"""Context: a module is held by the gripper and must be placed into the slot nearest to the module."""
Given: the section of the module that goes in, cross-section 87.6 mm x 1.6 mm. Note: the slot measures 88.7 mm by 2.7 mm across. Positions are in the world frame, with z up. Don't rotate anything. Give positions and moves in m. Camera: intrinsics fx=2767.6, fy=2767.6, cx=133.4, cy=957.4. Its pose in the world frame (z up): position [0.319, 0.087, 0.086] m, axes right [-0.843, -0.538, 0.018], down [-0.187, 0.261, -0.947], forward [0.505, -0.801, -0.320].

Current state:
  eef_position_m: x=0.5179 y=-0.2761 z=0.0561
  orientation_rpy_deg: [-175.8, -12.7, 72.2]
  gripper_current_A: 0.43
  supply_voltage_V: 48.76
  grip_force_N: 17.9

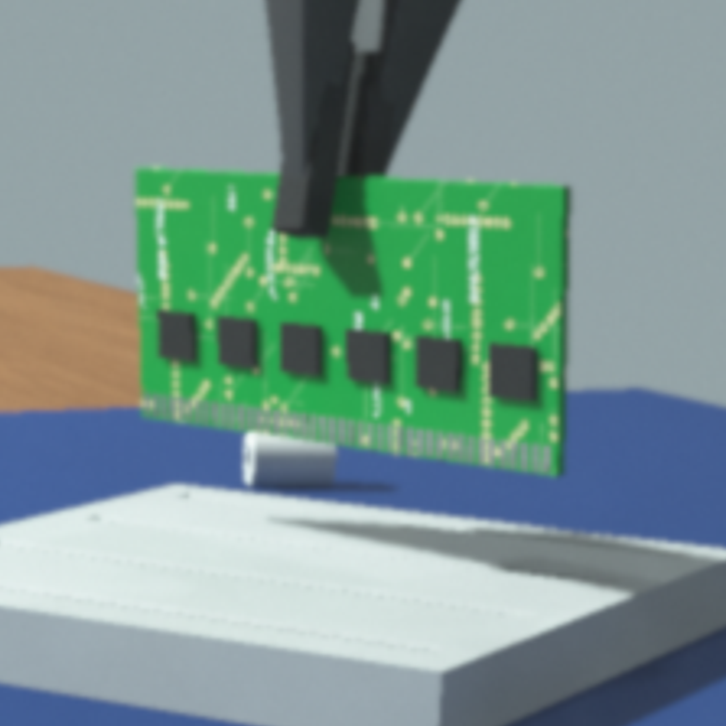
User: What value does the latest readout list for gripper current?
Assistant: 0.43 A

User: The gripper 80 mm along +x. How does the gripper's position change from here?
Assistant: x=0.0800 y=0.0000 z=0.0000
